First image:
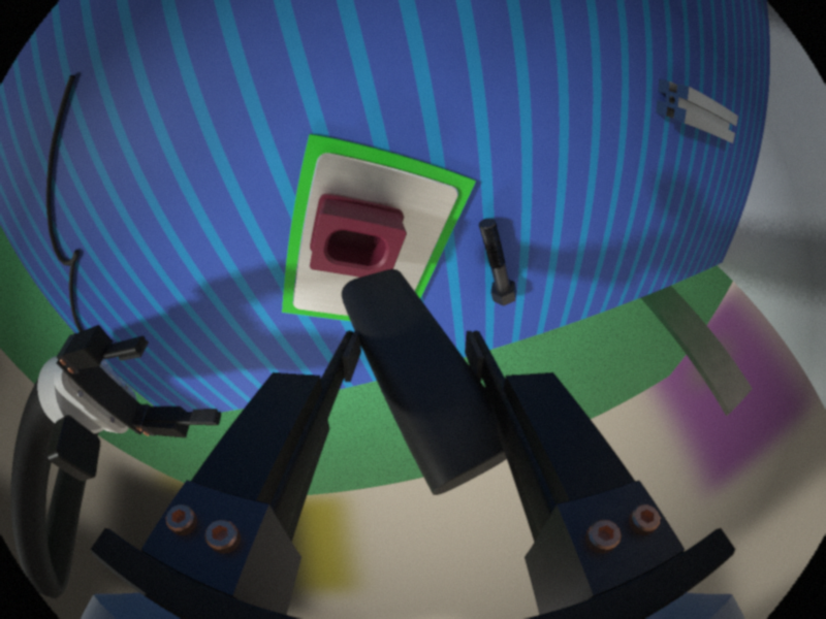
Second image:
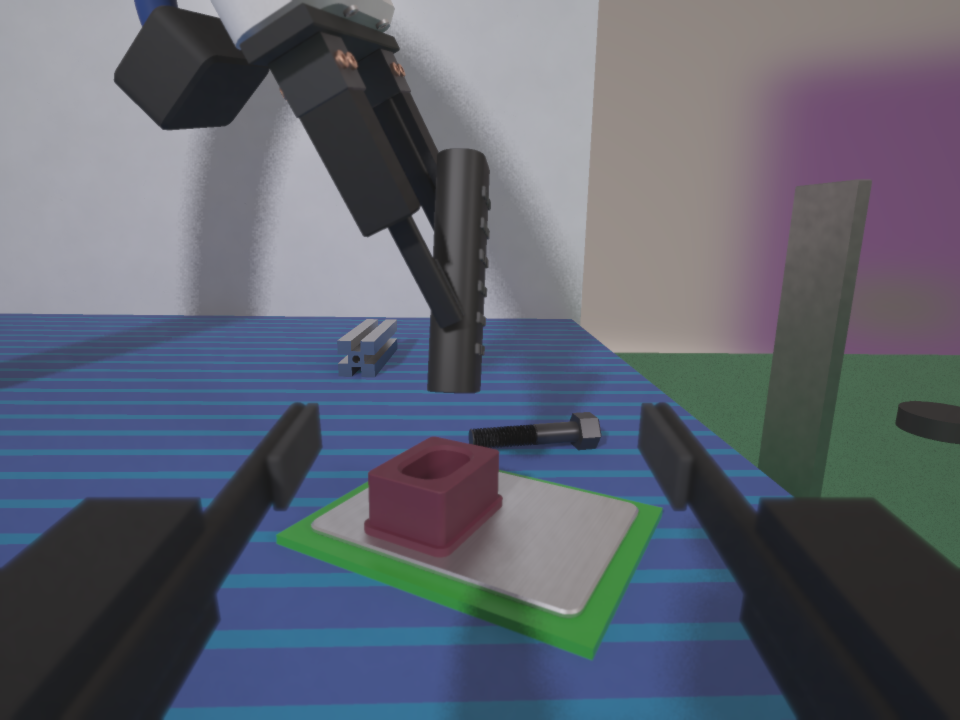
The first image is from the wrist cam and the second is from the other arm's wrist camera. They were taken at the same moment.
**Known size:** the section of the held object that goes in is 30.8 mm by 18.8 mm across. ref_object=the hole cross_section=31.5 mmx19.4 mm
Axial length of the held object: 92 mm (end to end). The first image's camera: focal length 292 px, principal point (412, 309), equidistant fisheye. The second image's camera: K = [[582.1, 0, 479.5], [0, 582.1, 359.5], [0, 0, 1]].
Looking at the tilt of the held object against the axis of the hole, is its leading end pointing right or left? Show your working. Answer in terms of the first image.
Leading end at (373, 289)
50 mm back along its center line: (419, 369)
If it were straight, that would be at (386, 378)
The difference has a component of 34.0 px right
At about 2.82 px/mm, that's 34.0 / 2.82 = 12.1 mm
Its rear end leans asin(12.1 / 50) = 14° that way, so its leading end points left
=> left
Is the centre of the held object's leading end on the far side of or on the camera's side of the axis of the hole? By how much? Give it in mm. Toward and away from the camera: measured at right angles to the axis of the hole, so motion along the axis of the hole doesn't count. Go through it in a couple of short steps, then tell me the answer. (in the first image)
The first image: leading end at (373, 289), hole at (356, 250)
The second image: leading end at (454, 391), hole at (436, 461)
Let g be the gap along the axis, d the offset away from the first image's camera, and s the offset to the right in the first image
s ≈ 6.2 mm
In the first image it looks 18.9 mm out along the axis: 0.51 g + 0.86 d - 0.03 s = 18.9
In the second image it looks 27.1 mm out along the axis: 0.92 g - 0.09 d + 0.38 s = 27.1
Solving: g = 27.5 mm, d = 5.9 mm
=> far side, 5.9 mm
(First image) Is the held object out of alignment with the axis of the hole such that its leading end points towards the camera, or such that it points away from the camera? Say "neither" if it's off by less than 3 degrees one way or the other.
neither
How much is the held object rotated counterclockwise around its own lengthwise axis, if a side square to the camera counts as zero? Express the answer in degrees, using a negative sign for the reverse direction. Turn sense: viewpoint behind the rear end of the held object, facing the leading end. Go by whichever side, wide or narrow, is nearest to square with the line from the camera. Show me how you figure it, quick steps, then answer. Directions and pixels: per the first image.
Across its leading end, its midline runs from (342, 298) to (402, 281)
Square to the camera, that would run from (345, 305) to (400, 274)
So it's rolled about 17° clockwise
=> -17
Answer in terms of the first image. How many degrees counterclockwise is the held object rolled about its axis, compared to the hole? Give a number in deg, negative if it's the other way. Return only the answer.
21
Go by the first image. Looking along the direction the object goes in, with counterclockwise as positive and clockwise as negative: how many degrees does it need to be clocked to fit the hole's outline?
-21°
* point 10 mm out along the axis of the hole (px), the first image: (357, 260)
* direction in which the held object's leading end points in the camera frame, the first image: [-0.42, -0.62, 0.67]
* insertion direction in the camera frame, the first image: [-0.19, -0.67, 0.71]
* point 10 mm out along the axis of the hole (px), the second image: (436, 437)
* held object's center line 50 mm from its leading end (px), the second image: (460, 266)
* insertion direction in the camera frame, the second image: [-0.02, 0.97, 0.23]
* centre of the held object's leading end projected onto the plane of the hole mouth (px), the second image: (454, 456)
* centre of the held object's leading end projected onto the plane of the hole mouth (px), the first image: (369, 258)
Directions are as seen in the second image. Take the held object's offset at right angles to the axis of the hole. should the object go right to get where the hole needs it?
no
